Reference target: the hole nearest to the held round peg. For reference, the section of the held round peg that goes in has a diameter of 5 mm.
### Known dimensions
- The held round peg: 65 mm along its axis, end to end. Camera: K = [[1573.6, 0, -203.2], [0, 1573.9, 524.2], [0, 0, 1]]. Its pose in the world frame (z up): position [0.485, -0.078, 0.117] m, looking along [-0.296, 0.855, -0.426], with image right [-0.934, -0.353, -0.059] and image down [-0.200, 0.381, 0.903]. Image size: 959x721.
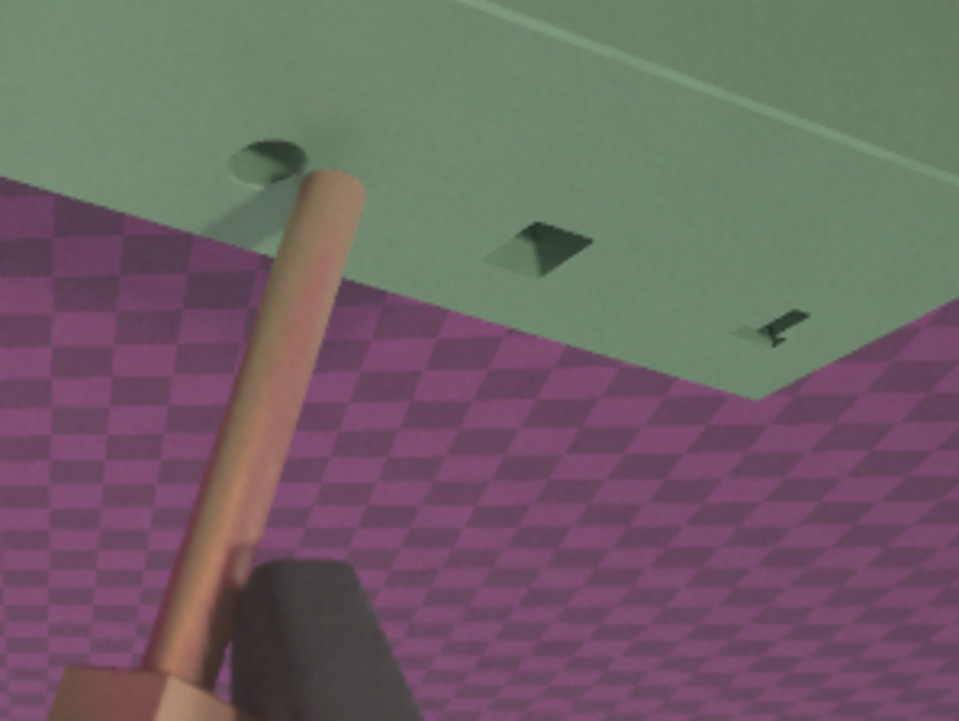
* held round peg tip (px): (333, 188)
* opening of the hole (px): (266, 165)
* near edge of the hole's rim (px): (264, 142)
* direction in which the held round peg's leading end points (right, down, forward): [0.37, -0.84, 0.38]
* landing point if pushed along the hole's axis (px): (330, 165)
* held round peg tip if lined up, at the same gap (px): (268, 188)
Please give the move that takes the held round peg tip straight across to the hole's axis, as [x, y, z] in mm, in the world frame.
[4.3, 2.0, 0.0]
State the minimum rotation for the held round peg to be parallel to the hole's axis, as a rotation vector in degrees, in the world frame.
[7, -17, 0]
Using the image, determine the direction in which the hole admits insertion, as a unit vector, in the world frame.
[0.00, 0.00, -1.00]
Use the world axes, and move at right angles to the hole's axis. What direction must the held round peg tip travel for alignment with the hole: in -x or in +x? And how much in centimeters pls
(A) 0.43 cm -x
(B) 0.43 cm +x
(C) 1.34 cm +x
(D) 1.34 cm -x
B
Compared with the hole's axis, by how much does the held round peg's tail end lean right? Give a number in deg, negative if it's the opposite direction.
-18
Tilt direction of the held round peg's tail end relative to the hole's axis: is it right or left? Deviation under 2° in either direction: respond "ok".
left
